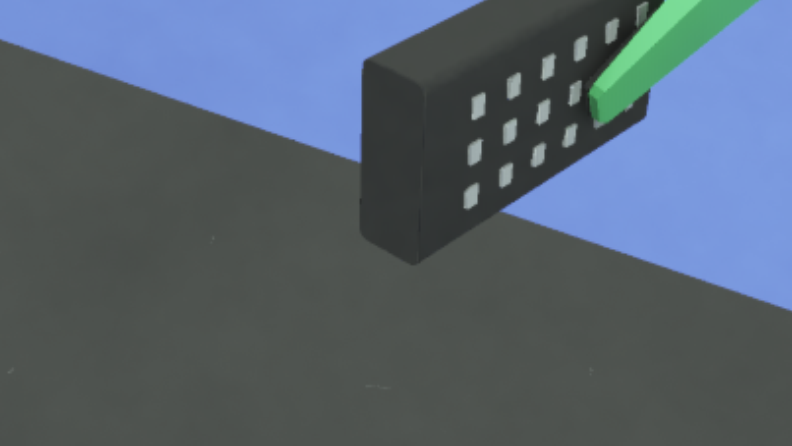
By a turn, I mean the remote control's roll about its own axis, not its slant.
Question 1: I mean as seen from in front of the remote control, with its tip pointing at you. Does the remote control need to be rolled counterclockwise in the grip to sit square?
No
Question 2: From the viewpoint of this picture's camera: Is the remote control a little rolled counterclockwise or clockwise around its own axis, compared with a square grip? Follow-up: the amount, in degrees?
Counterclockwise, 14 degrees
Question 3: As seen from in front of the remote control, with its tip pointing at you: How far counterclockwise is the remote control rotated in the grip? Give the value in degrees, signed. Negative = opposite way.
14
